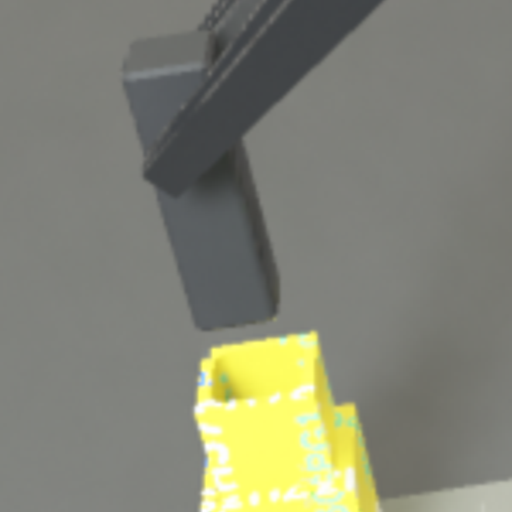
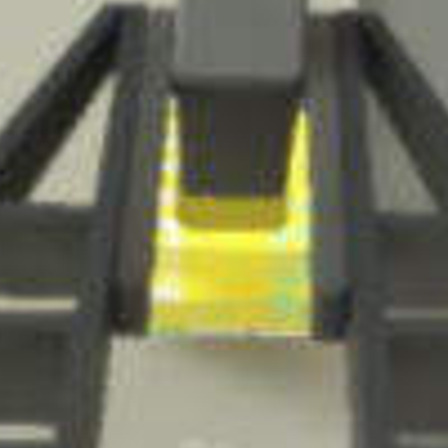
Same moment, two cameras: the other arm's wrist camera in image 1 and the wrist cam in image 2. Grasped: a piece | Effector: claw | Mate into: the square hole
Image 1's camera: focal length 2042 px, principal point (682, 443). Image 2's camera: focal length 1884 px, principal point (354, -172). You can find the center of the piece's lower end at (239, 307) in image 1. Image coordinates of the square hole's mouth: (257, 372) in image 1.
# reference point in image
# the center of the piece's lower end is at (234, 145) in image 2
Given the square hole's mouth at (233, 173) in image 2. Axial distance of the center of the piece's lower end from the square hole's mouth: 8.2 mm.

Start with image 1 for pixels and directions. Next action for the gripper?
It's lined up and straight, so push it straight in.
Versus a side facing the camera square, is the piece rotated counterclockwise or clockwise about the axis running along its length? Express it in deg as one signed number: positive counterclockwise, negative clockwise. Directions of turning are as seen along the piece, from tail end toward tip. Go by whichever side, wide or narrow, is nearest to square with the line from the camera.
-10.9
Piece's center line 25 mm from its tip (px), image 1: (177, 88)
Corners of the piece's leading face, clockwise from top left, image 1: (205, 294), (277, 283), (274, 320), (200, 332)
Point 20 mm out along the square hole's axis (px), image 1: (212, 208)
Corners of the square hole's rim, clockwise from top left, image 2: (176, 113), (295, 116), (292, 234), (170, 231)
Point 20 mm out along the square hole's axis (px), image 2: (236, 102)
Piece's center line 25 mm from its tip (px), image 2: (241, 40)
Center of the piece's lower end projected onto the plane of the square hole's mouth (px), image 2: (234, 172)
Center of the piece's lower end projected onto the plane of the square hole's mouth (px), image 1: (257, 372)
